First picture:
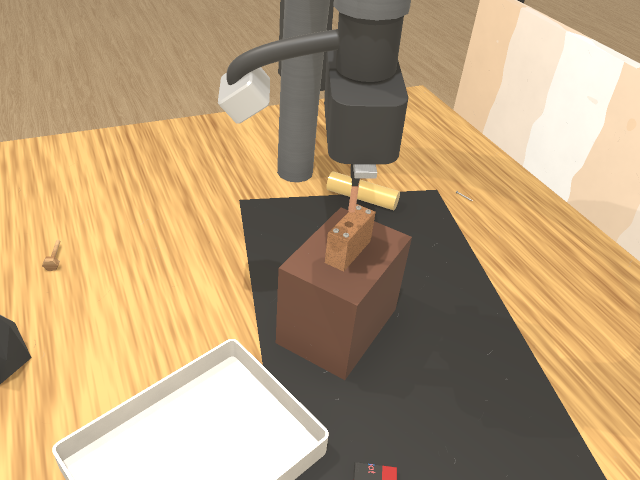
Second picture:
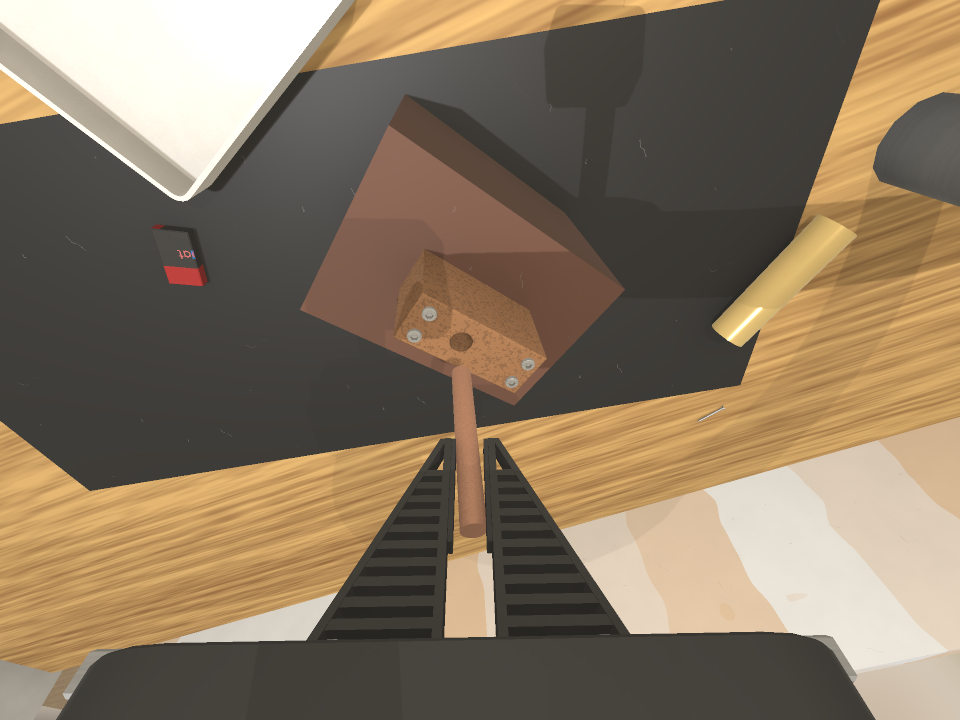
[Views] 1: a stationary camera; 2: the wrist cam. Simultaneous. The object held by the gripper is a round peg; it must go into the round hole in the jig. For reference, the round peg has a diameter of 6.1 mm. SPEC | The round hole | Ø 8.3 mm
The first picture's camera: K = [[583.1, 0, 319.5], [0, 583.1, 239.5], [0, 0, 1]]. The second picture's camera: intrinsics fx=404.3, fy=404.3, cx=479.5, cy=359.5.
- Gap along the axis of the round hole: 16 mm
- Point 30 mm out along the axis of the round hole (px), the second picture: (466, 400)

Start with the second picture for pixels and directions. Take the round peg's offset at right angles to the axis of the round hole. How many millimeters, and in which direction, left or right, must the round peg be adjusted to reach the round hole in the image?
1 mm, right

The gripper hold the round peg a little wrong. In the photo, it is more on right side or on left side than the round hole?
Left side

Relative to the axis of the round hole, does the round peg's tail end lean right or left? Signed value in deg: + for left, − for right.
0
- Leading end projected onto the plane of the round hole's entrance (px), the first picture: (349, 225)
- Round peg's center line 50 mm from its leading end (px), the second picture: (472, 515)

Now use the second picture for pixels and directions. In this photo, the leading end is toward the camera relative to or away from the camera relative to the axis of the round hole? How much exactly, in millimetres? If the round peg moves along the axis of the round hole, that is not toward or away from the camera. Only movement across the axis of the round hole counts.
Away, 1 mm
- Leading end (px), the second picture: (461, 373)
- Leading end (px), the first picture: (351, 210)
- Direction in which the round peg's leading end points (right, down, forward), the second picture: [-0.09, -0.62, 0.78]
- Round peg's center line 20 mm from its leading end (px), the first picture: (354, 192)
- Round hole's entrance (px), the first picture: (348, 224)
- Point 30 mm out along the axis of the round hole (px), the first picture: (352, 197)
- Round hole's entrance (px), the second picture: (461, 342)
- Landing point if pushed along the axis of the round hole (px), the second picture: (458, 343)

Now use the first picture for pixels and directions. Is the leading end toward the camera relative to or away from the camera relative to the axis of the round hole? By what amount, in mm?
Toward, 1 mm

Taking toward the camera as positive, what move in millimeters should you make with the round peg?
-1 mm
